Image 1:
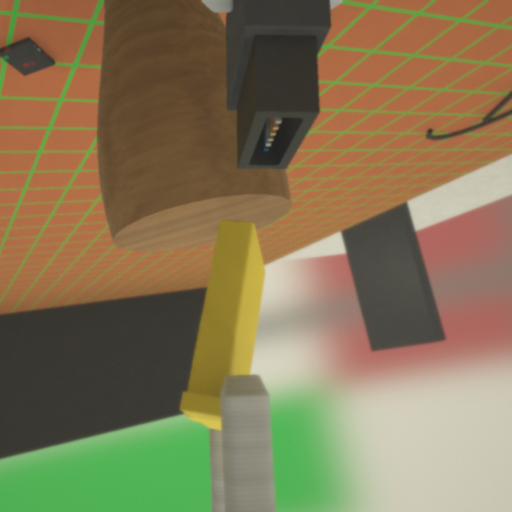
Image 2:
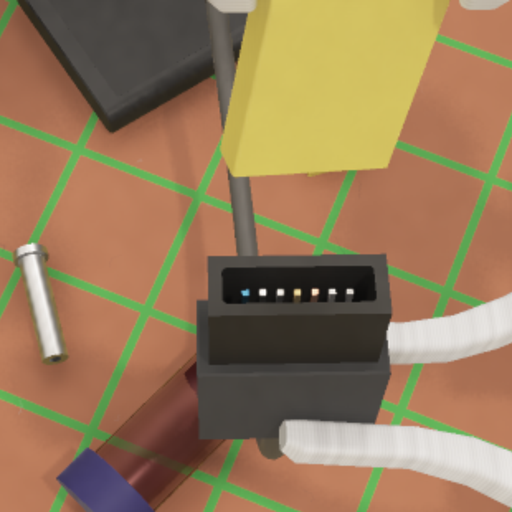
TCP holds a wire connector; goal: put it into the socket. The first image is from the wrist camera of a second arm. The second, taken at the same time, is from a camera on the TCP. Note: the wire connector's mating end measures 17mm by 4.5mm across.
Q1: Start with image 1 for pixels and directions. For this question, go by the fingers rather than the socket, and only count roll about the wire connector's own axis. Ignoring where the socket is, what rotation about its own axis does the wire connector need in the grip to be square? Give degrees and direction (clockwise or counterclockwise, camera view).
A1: 16° clockwise
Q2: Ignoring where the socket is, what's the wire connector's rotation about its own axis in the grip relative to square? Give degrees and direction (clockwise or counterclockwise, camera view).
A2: 16° counterclockwise
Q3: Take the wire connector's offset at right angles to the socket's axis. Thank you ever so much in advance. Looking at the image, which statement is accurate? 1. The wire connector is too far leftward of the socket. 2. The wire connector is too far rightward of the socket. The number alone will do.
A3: 1
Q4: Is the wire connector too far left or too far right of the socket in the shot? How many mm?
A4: Left, 4.3 mm
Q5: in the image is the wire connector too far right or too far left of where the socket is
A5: too far left
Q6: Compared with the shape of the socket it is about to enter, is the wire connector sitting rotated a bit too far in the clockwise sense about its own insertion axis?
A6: No
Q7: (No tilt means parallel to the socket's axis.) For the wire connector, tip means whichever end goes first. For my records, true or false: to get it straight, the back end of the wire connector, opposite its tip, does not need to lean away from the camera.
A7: False
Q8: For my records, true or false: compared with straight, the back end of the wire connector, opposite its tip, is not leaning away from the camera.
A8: True
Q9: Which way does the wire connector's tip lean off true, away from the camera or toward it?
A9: Away
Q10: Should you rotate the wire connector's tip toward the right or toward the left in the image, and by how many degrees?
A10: Toward the left, 9°
